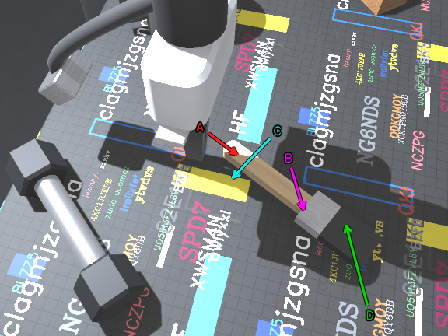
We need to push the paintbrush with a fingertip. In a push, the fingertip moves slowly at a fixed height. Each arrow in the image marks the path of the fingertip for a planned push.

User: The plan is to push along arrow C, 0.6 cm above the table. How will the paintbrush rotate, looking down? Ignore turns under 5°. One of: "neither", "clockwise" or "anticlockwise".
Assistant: anticlockwise
